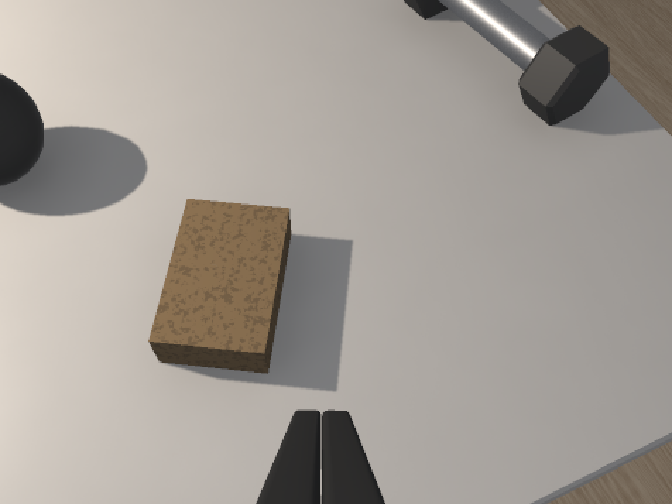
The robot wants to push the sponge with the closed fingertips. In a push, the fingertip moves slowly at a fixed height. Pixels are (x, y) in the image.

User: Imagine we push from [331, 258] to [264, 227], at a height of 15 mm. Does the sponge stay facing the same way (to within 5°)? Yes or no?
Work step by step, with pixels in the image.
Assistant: In the image, it goes mostly left.
The center of mass is at [226, 283].
The push's line passes above the center of mass.
Pushing left, above the center of mass, turns it counterclockwise.
Answer: No
